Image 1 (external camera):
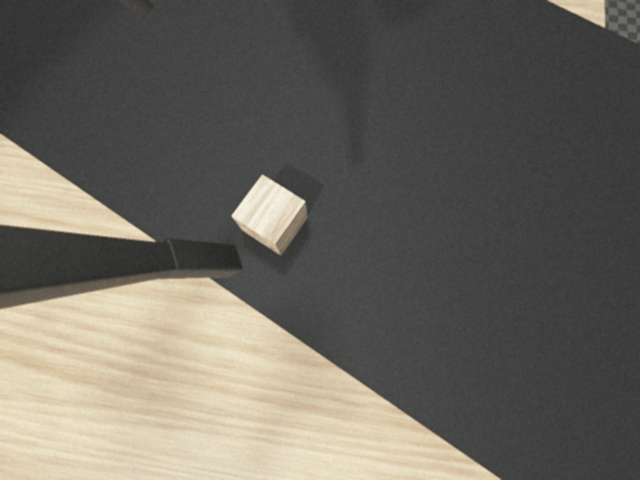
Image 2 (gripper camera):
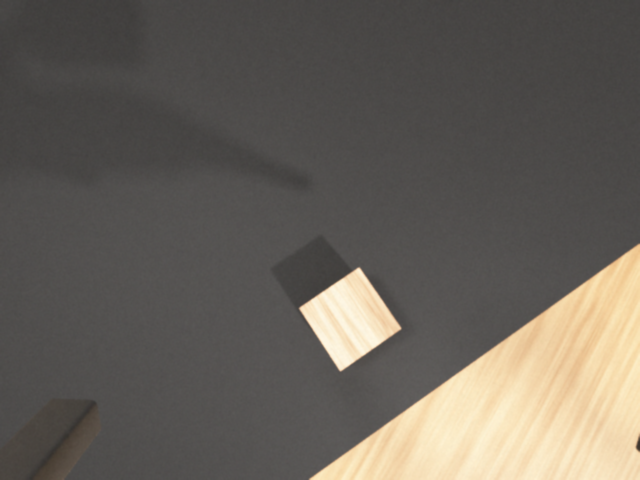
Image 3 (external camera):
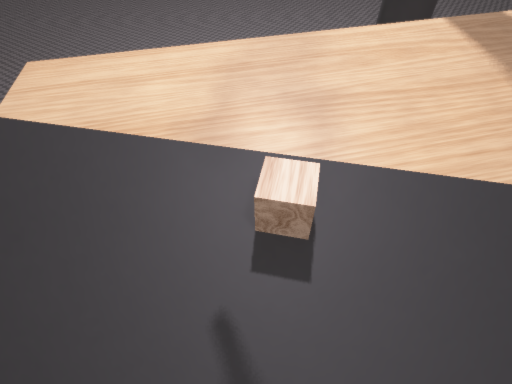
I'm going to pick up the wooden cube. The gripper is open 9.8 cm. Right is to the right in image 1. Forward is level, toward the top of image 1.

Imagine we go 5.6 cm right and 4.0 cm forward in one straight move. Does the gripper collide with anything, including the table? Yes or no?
No
